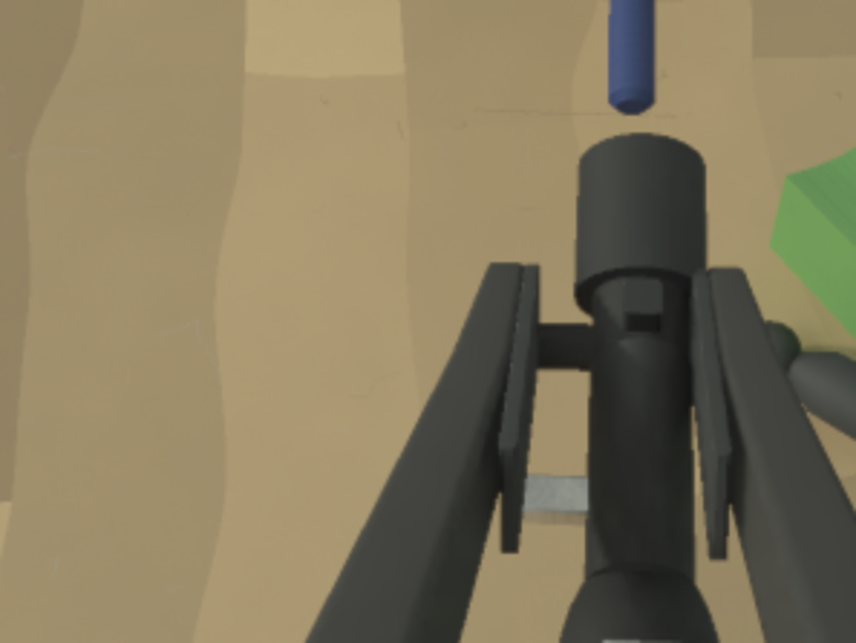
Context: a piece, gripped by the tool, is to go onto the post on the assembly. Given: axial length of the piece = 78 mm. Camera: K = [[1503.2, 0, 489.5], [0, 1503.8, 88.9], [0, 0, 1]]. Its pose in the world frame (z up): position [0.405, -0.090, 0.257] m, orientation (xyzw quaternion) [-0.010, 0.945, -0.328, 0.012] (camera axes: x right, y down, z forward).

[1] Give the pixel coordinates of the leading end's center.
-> (641, 166)
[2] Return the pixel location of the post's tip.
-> (631, 107)
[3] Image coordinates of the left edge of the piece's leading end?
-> (578, 165)
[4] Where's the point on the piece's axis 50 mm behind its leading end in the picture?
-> (640, 550)
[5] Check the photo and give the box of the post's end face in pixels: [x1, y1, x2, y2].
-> [616, 99, 647, 115]
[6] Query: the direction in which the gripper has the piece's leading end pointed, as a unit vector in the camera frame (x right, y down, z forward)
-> [0.06, -0.82, 0.57]
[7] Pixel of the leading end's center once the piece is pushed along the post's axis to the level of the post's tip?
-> (641, 111)
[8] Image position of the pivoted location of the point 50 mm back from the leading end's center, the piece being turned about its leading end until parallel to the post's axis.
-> (641, 558)
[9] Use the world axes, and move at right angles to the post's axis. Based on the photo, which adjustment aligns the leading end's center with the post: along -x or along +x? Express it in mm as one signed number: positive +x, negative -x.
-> 1.4
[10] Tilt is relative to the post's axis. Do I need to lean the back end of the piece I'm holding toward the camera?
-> No.
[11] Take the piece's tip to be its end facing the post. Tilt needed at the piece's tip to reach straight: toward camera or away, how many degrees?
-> Toward, 3°
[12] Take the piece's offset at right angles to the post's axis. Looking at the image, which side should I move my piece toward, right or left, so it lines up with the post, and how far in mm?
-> Left, 1.3 mm
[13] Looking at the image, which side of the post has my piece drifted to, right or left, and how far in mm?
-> Right, 1.3 mm
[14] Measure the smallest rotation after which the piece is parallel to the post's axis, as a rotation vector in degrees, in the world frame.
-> [-3, 0, 0]
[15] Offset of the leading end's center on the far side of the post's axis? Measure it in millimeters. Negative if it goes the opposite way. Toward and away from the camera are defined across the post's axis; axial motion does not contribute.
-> 0.9
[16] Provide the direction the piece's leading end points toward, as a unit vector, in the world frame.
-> [-0.04, -1.00, 0.05]
